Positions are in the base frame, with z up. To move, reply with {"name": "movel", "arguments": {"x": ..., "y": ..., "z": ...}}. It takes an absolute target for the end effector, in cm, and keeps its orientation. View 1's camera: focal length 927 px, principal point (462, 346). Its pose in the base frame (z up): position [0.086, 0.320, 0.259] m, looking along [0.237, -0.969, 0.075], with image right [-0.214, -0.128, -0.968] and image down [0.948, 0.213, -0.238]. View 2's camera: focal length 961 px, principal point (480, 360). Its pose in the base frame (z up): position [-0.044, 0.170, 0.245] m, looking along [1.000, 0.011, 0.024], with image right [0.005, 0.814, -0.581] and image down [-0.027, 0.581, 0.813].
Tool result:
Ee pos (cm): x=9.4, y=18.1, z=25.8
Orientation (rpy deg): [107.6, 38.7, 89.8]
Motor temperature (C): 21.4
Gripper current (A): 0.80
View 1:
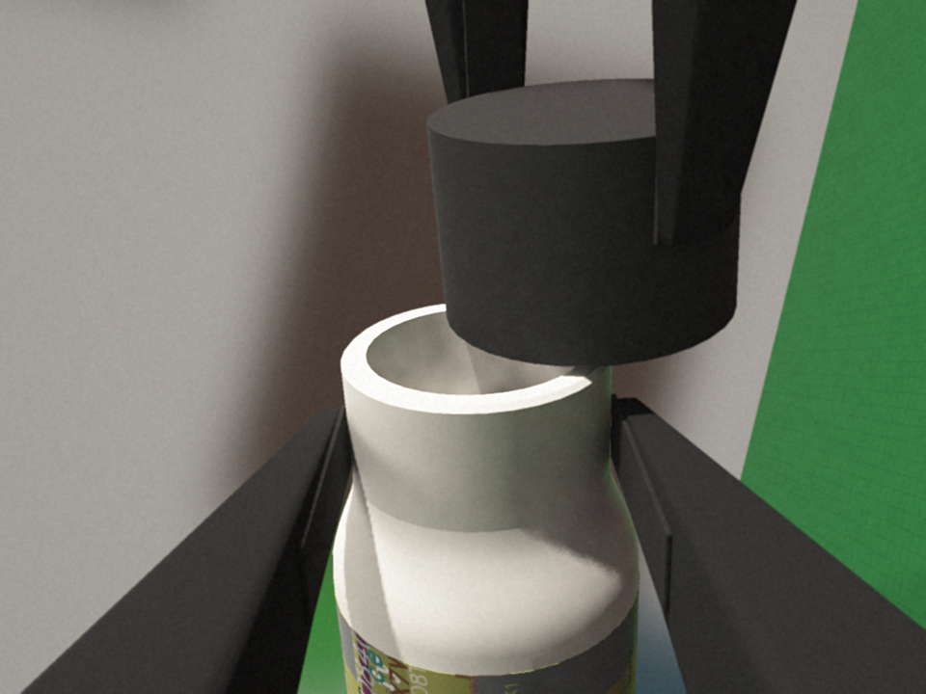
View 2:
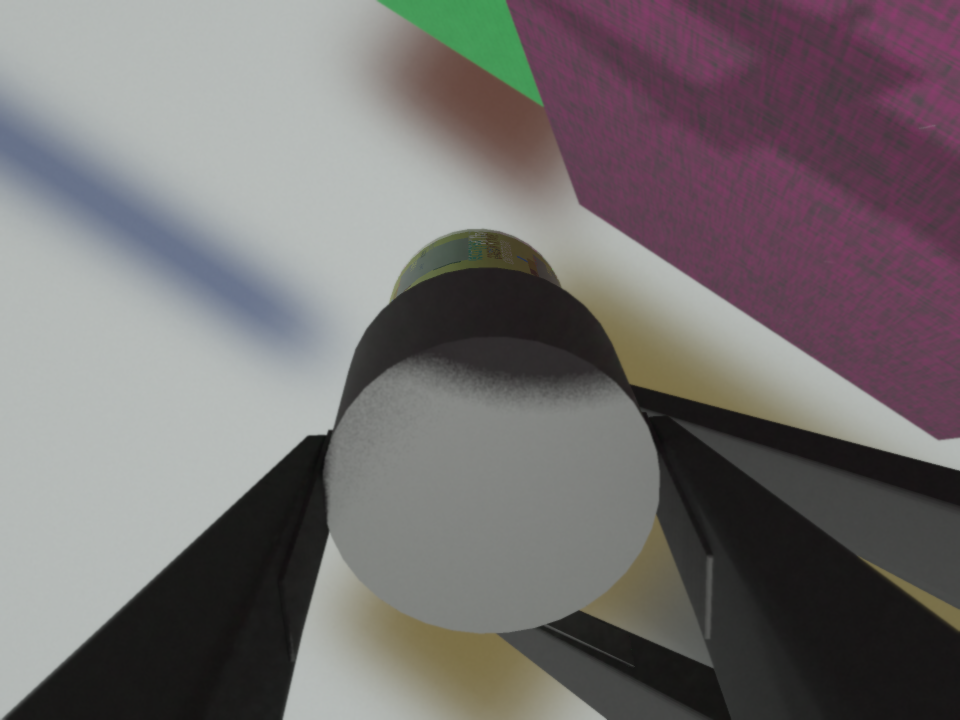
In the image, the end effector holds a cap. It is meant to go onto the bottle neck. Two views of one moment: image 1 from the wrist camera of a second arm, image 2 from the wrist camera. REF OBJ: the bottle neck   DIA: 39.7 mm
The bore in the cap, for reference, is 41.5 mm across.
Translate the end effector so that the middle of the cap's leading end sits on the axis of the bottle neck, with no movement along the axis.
{"name": "movel", "arguments": {"x": 10.0, "y": 19.2, "z": 27.3}}
